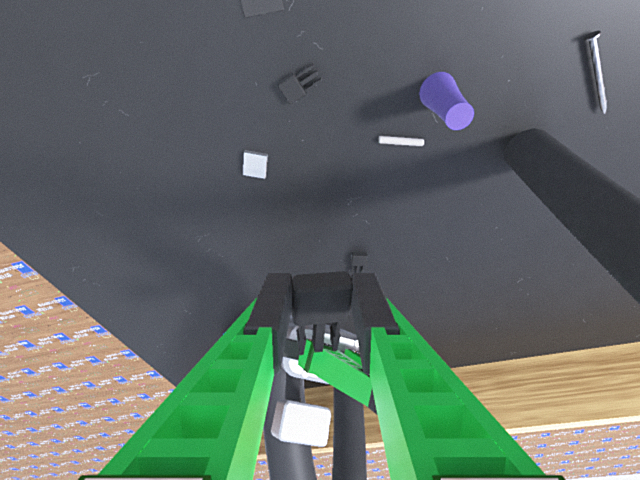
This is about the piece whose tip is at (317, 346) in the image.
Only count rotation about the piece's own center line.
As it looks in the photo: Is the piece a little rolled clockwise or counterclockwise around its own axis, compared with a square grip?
Counterclockwise
